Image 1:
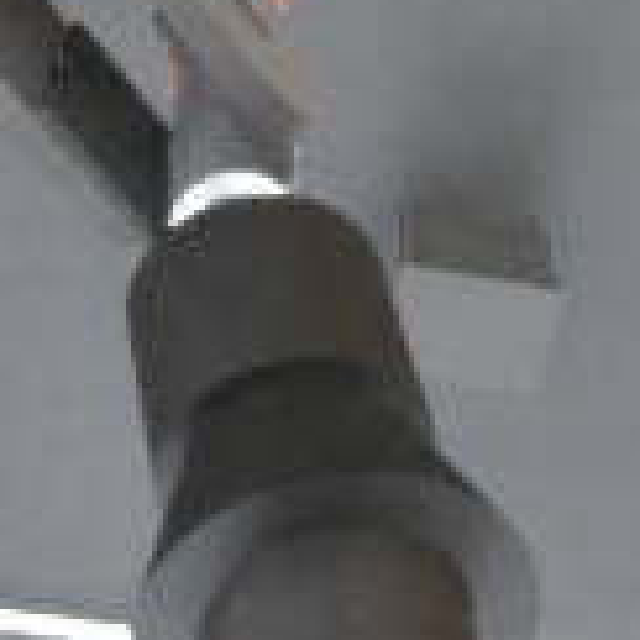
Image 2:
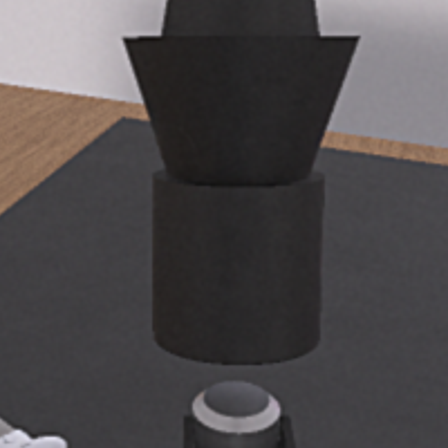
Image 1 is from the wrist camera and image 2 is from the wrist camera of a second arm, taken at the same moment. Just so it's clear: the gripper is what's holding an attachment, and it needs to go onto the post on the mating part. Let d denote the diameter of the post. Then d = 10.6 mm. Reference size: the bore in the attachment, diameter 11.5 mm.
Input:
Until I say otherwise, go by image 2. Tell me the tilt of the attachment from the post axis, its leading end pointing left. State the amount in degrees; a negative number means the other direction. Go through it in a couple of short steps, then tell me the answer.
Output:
Leading end at (235, 338)
30 mm back along its center line: (239, 87)
If it were straight, that would be at (244, 94)
The difference has a component of 5.4 px left
At about 8.99 px/mm, that's 5.4 / 8.99 = 0.6 mm
Its back end leans asin(0.6 / 30) = 1° that way, so its leading end points right
Answer: -1
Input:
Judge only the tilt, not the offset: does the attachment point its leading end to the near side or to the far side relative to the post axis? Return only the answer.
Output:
near side
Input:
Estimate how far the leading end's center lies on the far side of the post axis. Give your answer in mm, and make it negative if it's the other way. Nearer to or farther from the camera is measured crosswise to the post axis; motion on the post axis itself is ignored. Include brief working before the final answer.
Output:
Image 2: leading end at (235, 338), post at (236, 398)
Image 1: leading end at (256, 300), post at (237, 240)
Let g be the gap along the axis, d the offset away from image 2's camera, and s the offset to the right in image 2
s ≈ -0.3 mm
In image 2 it looks 7.2 mm out along the axis: 0.84 g + 0.54 d = 7.2
In image 1 it looks 1.3 mm across the axis (right is positive): 0.51 d - 0.86 s = 1.3
Solving: g = 7.3 mm, d = 2.0 mm
Answer: 2.0
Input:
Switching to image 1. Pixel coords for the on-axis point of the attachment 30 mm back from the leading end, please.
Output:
(321, 569)
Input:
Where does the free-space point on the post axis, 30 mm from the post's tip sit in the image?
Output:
(245, 440)
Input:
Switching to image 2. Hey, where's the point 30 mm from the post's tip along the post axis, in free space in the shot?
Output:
(244, 164)
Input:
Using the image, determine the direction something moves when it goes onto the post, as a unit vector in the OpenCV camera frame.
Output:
[0.00, 0.93, 0.38]
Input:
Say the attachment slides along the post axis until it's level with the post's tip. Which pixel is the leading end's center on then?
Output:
(234, 390)
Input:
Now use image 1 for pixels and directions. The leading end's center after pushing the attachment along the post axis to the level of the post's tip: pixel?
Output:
(253, 257)
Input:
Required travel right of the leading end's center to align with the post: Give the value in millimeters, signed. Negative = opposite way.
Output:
-1.3
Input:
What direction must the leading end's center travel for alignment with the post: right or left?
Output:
left
